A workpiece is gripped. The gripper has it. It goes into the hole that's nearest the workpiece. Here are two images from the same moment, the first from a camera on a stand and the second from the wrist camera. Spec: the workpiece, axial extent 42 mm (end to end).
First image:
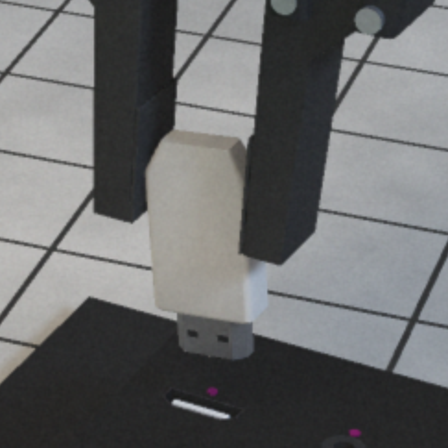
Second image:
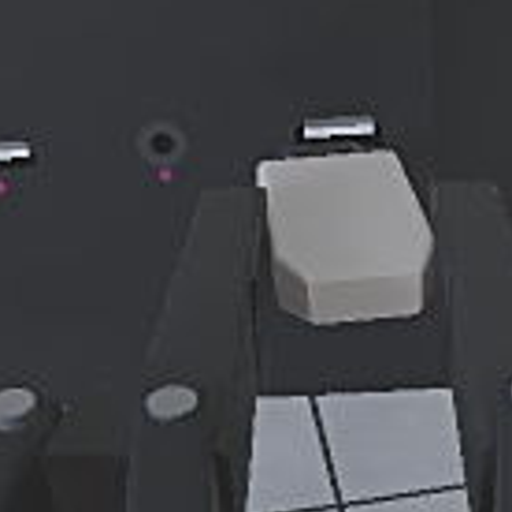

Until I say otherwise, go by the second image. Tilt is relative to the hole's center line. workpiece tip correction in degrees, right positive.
8

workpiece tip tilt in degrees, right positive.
-8

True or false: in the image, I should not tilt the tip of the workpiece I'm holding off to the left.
True

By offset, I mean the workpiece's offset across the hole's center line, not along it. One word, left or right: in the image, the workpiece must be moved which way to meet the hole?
right

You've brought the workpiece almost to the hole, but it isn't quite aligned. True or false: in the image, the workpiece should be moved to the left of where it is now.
False

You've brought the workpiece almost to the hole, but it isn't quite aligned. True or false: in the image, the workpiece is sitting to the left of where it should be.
True

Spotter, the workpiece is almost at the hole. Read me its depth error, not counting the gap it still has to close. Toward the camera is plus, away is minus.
+2 mm
